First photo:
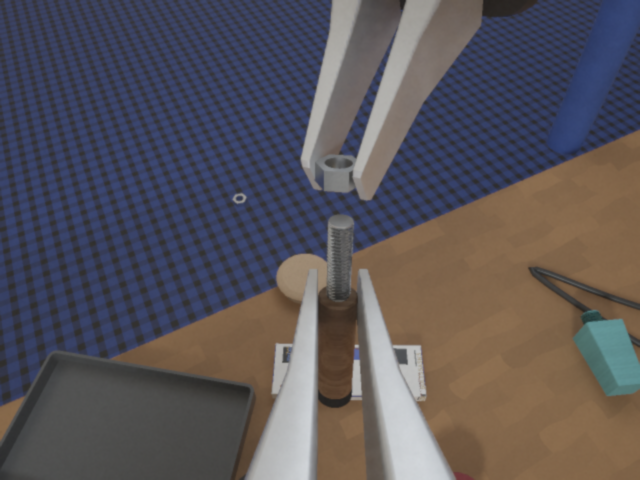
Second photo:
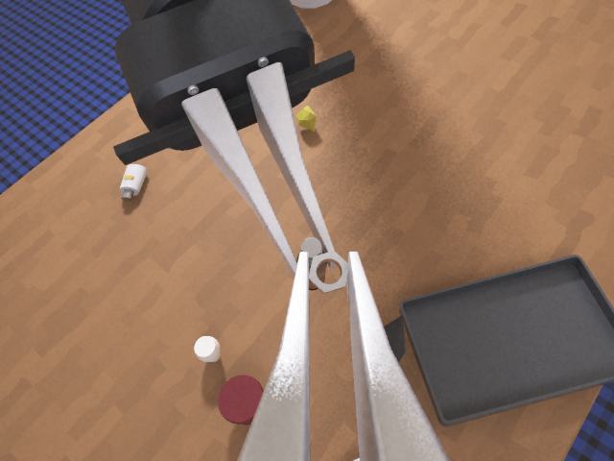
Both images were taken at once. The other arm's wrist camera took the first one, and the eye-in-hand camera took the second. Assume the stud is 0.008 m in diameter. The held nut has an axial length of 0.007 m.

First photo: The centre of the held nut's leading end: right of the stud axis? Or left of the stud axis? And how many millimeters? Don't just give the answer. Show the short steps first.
Leading end at (337, 183), stud at (341, 220)
Gap along the axis ≈ 6.1 mm
Pushed straight on, it lands at (337, 200)
Its miss has a component of 4.3 px left
Scale that way ≈ 3.24 px/mm
Offset = 4.3 / 3.24 = 1.3 mm
So: Left, 1.3 mm
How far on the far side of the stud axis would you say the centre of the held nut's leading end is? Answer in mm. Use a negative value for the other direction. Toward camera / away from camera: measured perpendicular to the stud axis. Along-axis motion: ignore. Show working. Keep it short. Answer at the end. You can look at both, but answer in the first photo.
Leading end at (337, 183), stud at (341, 220)
Gap along the axis ≈ 6.1 mm
Pushed straight on, it lands at (337, 200)
Its miss has a component of 20.2 px farther from the camera
Scale that way ≈ 1.64 px/mm
Offset = 20.2 / 1.64 = 12.3 mm
So: 12.3
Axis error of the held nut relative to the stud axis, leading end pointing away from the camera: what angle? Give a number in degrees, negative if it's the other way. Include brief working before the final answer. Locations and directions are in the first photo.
If it were straight, the held nut would be seen about 63° from end-on
It's seen about 65° from end-on
Its tail end leans 65 - 63 = 2° farther from the camera, so its leading end points closer to the camera
So: -2
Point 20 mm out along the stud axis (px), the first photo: (343, 158)
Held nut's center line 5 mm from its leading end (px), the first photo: (338, 168)
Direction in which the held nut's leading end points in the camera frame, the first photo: [-0.01, 0.85, 0.53]
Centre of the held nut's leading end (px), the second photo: (328, 273)
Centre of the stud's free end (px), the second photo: (311, 247)
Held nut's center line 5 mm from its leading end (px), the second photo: (328, 272)
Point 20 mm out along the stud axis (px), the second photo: (311, 234)
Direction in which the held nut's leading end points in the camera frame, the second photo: [0.00, 0.21, 0.98]
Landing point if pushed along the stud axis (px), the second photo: (327, 276)
